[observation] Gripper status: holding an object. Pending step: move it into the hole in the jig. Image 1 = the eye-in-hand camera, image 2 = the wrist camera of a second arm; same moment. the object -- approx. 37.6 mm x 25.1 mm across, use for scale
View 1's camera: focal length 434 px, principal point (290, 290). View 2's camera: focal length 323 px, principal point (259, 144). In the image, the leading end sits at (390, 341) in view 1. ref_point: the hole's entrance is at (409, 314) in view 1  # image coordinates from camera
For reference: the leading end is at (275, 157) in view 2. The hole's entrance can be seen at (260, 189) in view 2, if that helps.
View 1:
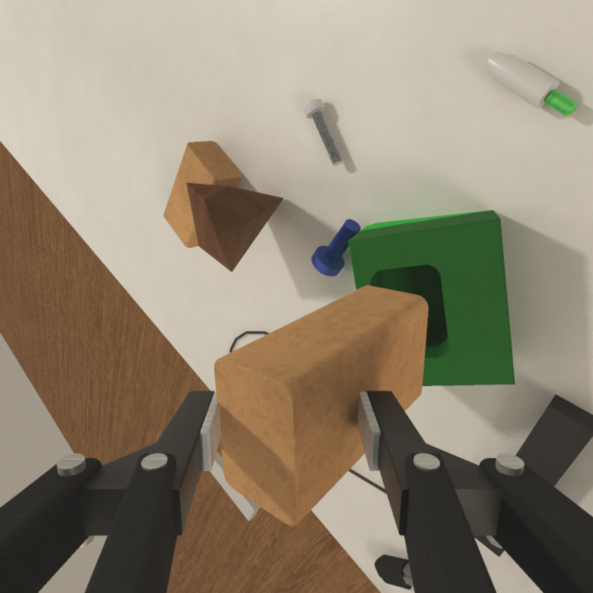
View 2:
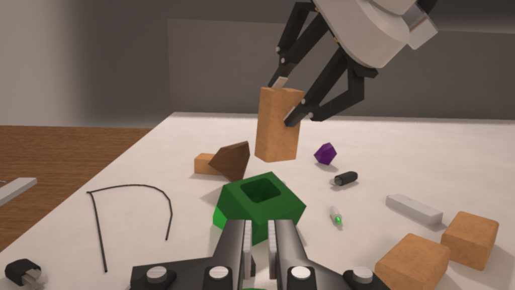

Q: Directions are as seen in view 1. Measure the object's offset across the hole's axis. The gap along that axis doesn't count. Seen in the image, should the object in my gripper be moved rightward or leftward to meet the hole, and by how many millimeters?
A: Rightward, 3.7 mm
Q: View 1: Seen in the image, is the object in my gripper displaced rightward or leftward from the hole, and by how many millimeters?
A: Leftward, 3.7 mm
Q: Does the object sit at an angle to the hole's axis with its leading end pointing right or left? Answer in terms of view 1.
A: right
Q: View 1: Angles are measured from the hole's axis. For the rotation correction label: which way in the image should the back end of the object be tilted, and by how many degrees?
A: Right, 19.0°
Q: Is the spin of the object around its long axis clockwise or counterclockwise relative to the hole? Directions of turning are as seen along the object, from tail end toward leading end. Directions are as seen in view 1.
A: clockwise
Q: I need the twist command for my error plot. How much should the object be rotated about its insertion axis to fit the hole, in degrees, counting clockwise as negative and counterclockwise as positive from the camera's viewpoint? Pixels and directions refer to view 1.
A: 11.3°
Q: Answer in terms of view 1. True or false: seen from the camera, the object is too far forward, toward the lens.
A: True
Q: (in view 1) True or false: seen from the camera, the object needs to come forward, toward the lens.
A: False
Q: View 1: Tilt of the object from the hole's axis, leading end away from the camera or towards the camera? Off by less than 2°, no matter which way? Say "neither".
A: towards
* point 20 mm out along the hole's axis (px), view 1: (404, 330)
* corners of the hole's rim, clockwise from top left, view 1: (368, 271), (438, 263), (450, 357), (382, 360)
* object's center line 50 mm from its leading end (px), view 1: (301, 407)
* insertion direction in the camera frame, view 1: [0.33, -0.27, 0.90]
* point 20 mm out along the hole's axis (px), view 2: (266, 175)
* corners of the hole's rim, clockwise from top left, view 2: (237, 185), (266, 176), (283, 194), (254, 204)
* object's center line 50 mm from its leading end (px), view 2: (280, 108)
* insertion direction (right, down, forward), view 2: [-0.30, 0.80, 0.51]
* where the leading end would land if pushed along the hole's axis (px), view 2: (262, 187)
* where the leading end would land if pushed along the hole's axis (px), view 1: (402, 305)
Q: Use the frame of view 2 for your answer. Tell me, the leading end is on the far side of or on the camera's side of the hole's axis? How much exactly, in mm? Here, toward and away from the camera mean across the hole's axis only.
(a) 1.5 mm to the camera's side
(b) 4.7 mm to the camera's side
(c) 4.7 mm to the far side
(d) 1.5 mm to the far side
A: c
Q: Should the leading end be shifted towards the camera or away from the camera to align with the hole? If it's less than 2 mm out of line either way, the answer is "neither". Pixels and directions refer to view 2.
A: towards
